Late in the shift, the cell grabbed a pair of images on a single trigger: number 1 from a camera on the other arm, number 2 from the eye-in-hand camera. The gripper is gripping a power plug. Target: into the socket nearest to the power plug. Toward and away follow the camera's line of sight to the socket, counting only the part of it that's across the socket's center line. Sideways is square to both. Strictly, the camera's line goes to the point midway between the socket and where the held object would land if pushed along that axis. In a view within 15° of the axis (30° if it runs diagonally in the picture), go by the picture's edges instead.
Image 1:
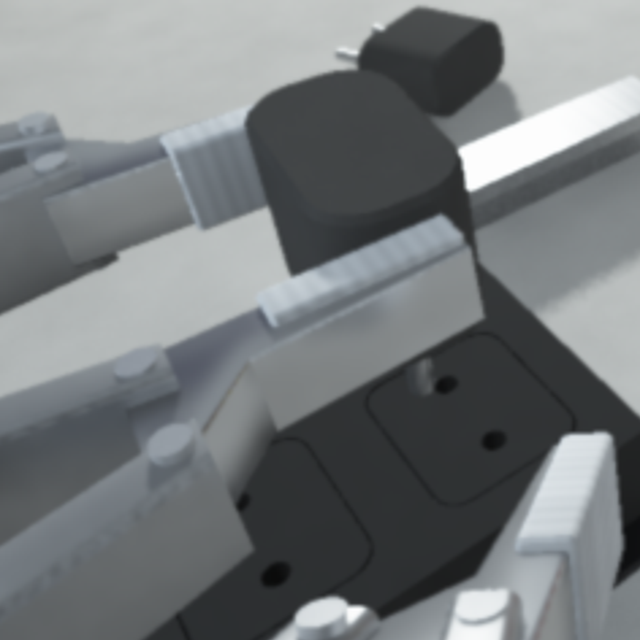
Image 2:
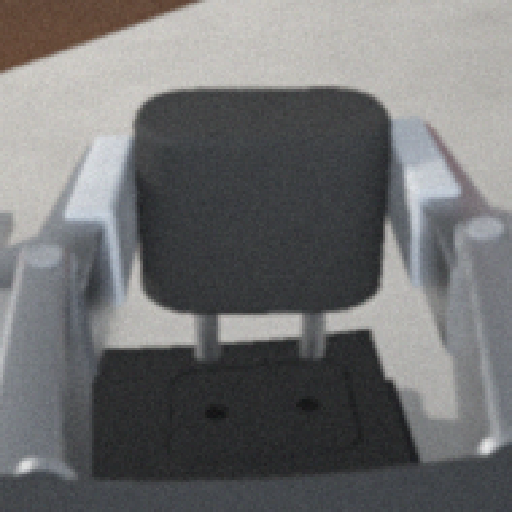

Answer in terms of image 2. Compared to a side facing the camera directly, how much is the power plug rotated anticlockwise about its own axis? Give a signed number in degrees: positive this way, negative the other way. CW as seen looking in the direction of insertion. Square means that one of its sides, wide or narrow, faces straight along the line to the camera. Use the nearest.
2
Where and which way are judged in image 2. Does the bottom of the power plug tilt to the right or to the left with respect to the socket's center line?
left
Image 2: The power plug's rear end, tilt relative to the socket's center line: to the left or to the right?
right
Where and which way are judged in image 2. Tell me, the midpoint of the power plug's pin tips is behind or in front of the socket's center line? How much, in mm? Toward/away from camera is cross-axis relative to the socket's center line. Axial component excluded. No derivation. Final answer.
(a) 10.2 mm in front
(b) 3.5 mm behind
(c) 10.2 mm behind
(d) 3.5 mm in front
a
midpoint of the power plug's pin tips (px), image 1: (400, 354)
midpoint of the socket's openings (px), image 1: (469, 411)
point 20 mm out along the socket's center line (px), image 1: (453, 340)
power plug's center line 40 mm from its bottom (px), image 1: (361, 183)
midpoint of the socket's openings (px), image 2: (262, 409)
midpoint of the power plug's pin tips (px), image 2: (259, 356)
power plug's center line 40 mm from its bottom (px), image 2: (262, 164)
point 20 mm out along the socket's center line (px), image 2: (257, 336)
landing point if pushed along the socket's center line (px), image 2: (264, 441)
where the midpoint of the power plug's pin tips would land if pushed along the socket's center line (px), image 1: (422, 438)
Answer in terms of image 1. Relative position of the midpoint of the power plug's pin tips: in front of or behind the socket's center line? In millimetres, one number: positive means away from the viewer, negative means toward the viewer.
-3.0
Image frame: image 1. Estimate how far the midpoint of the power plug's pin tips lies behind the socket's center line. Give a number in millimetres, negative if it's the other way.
-3.0
